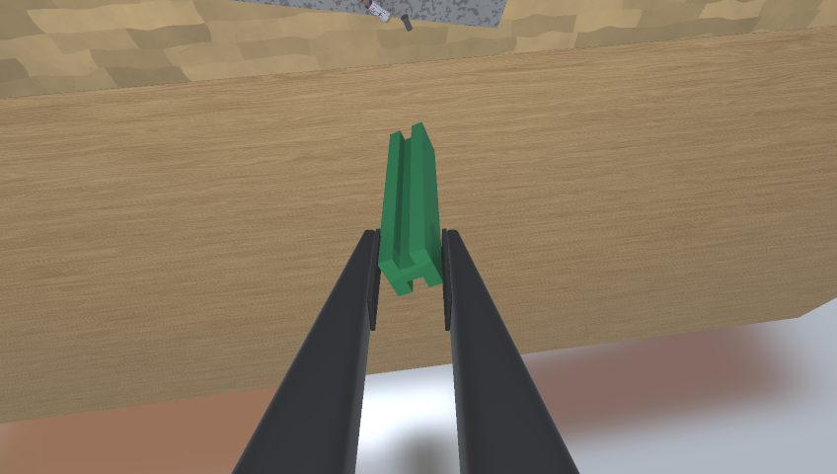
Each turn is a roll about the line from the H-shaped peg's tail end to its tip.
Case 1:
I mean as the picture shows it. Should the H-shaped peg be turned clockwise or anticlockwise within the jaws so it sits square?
clockwise

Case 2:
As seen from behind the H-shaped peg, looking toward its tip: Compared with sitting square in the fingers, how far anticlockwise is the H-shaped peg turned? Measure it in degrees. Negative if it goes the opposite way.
23

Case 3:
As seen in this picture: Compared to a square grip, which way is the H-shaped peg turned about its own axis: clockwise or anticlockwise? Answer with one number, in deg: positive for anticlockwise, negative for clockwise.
23
